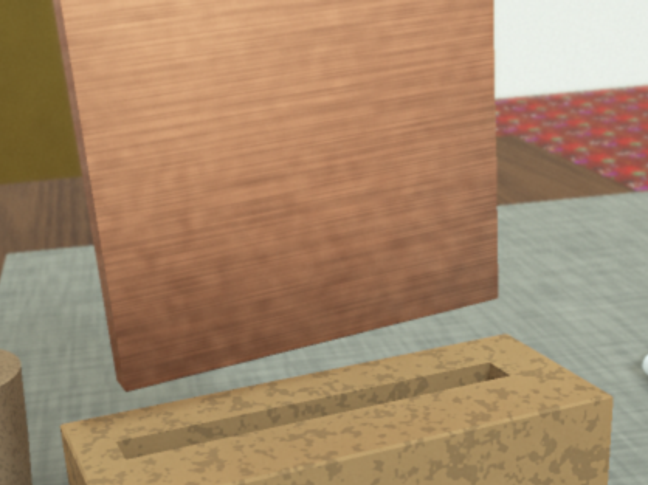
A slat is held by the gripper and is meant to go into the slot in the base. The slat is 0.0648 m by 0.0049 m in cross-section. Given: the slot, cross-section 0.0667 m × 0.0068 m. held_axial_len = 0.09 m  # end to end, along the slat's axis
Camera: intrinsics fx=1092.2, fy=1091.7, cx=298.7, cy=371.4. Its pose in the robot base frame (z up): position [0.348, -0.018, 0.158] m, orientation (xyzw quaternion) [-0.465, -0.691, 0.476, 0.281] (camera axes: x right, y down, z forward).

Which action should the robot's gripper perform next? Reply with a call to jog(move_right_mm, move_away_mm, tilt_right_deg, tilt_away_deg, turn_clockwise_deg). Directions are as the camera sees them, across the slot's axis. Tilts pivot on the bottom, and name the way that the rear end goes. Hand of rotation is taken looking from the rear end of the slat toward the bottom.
jog(0.1, -0.5, 2, 1, 3)
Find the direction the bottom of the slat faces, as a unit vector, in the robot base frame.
[-0.03, 0.02, -1.00]
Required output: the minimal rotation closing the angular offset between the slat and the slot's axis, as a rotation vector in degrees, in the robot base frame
[-1, -1, 0]
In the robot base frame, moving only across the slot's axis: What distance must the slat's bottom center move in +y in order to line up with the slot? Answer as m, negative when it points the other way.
0.0003
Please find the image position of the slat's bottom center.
[317, 338]
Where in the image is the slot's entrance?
[321, 407]
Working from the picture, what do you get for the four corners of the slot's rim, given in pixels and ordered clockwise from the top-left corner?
[115, 441], [489, 362], [510, 375], [125, 459]
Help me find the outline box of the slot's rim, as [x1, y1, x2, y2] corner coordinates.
[115, 362, 510, 459]
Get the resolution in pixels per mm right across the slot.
6.1
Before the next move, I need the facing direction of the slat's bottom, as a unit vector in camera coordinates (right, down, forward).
[0.09, 0.91, 0.40]
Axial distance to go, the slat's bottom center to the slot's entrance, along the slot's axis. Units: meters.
0.0119 m
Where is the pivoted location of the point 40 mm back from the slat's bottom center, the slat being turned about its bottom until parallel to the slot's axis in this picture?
[304, 80]
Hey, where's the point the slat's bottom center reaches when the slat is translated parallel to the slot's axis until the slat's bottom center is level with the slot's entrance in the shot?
[321, 405]
